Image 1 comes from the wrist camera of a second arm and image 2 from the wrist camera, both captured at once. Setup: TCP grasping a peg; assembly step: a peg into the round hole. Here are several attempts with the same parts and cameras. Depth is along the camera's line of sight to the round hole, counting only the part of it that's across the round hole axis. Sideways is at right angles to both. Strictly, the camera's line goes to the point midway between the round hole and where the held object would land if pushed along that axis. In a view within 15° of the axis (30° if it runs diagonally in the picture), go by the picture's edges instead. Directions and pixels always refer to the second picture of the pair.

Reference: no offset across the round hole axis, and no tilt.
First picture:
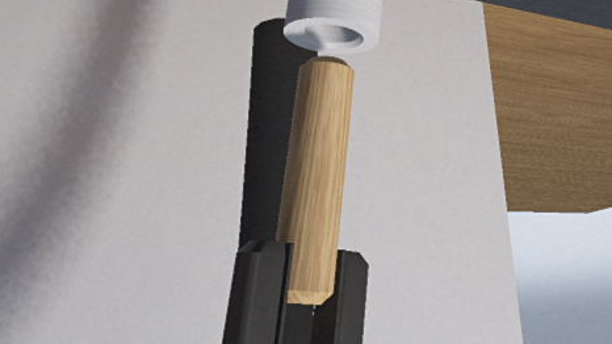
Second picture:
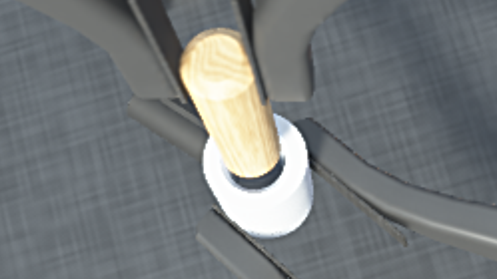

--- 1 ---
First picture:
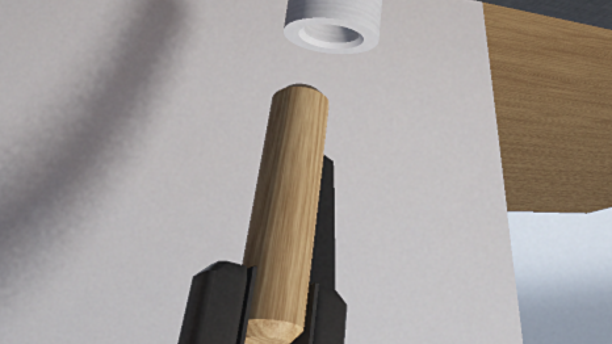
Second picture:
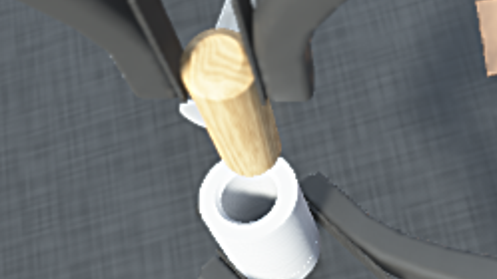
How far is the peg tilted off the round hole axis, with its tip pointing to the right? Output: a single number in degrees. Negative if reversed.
-1

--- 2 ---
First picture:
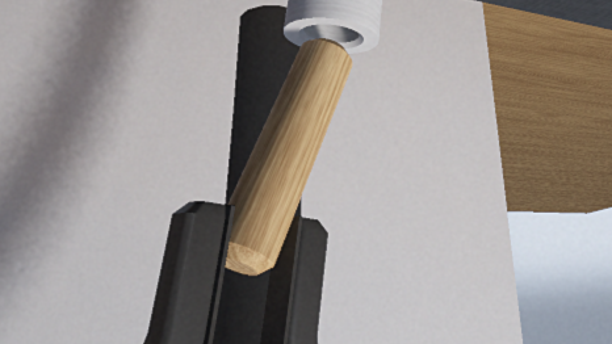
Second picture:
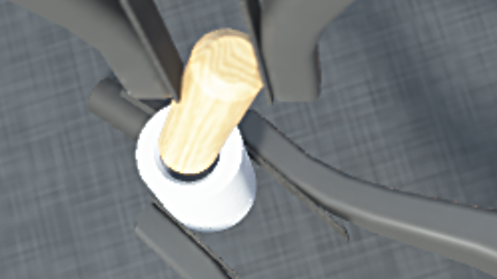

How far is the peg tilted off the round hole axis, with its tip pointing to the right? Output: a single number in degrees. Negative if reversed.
-15

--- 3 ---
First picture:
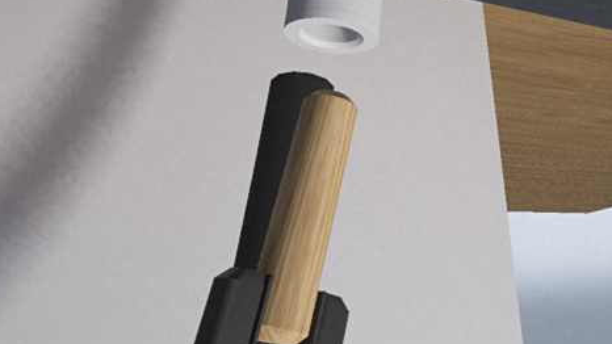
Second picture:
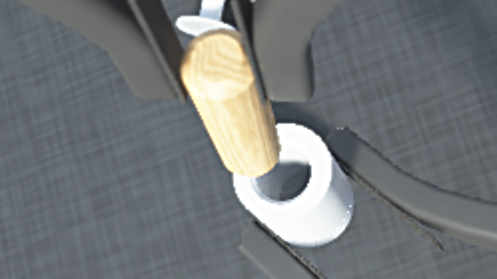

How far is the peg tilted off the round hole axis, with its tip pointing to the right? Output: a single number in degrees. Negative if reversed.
-9
